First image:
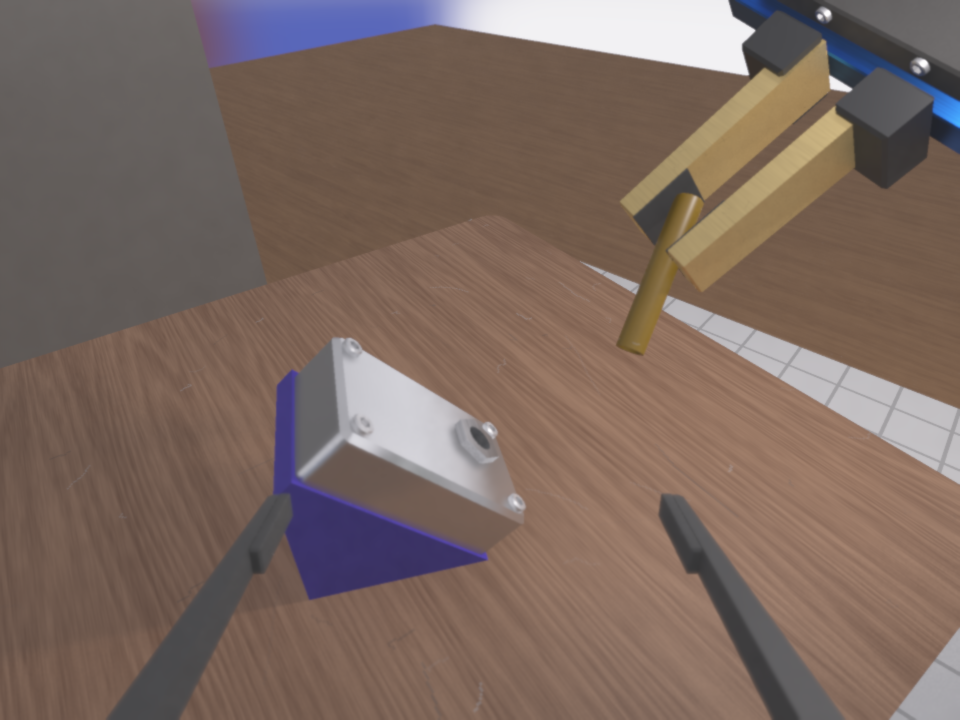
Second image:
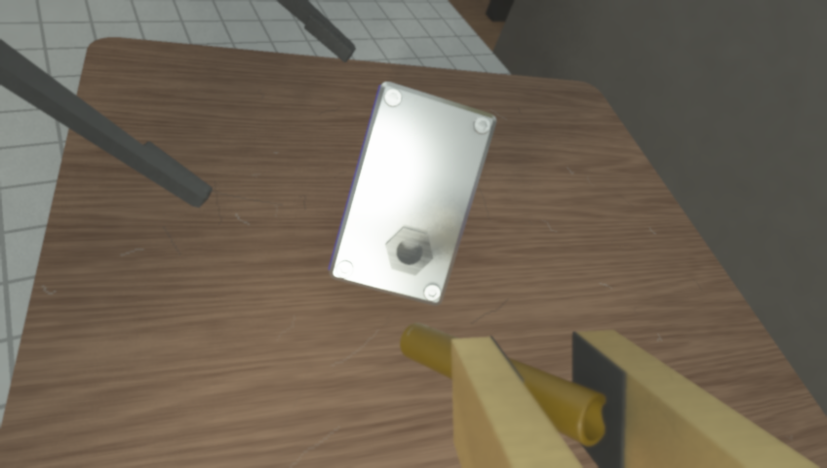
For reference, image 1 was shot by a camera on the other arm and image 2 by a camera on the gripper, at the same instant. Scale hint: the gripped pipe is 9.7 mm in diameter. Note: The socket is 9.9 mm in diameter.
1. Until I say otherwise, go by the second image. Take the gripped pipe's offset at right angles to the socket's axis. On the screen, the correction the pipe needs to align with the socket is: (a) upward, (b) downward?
(a) upward

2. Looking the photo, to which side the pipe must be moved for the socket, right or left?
Right

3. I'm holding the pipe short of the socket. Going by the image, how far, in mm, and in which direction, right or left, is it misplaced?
3.0 mm, left
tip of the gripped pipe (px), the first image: (629, 350)
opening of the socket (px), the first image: (480, 438)
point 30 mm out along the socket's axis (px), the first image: (544, 383)
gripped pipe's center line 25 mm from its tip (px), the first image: (657, 280)
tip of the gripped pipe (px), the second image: (414, 340)
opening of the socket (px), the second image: (409, 252)
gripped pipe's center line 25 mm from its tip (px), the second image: (481, 369)
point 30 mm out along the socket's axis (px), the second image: (416, 267)
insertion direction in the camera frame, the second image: [-0.08, -0.12, 0.99]
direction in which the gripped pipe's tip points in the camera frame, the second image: [-0.60, -0.10, 0.80]
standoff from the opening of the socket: 56.4 mm
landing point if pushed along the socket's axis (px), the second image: (401, 290)
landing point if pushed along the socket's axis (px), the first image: (506, 451)

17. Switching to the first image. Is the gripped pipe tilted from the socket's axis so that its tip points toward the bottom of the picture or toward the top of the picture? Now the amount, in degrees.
28 degrees down

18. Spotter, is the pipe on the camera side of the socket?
No

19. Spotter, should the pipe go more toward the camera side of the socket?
Yes
